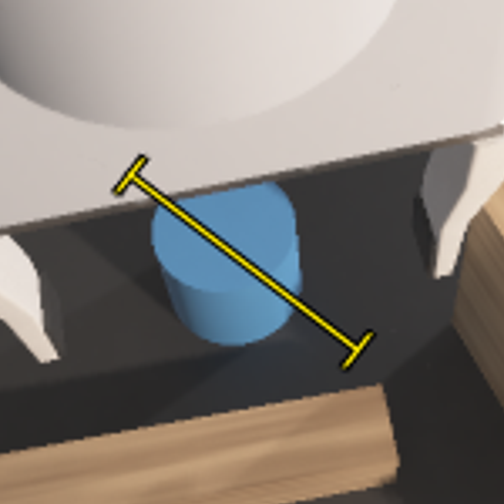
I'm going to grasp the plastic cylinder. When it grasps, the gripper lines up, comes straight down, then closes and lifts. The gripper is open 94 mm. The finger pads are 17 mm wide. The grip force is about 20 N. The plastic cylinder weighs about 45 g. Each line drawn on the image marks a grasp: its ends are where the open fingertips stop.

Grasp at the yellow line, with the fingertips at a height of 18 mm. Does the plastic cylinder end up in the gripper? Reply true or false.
true
